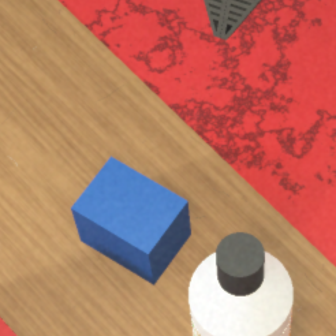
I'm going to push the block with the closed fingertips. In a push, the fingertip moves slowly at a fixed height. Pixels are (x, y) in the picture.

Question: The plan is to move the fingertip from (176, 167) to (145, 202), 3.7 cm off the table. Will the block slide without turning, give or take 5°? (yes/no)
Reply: yes
